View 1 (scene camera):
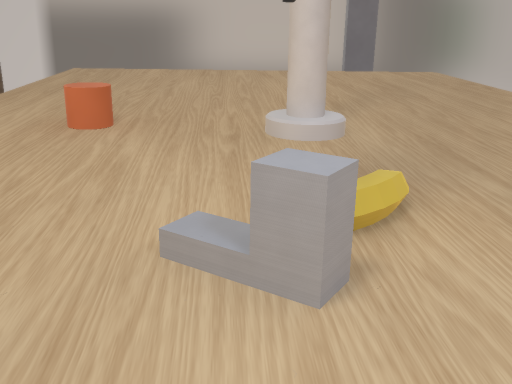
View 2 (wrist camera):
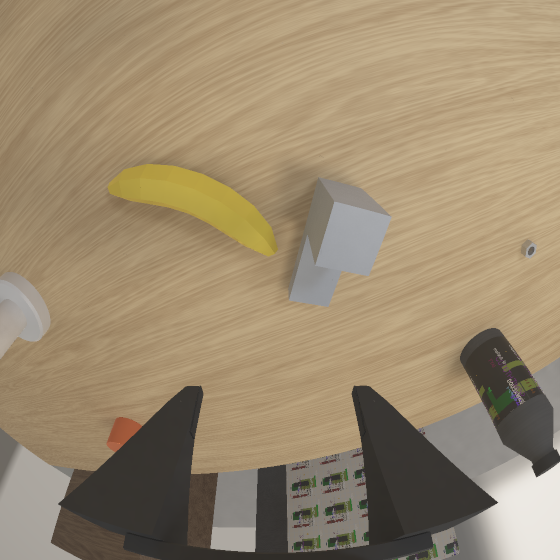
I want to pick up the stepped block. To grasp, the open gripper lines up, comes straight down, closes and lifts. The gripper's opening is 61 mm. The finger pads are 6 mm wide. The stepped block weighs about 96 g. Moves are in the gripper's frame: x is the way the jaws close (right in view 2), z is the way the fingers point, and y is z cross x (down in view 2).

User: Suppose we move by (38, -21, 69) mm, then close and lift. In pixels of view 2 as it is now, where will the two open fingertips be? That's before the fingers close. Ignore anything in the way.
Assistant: (291, 263) and (396, 264)

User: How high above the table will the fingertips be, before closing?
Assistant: 62 mm

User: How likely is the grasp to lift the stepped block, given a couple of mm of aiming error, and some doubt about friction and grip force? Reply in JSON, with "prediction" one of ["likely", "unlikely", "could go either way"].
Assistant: {"prediction": "could go either way"}
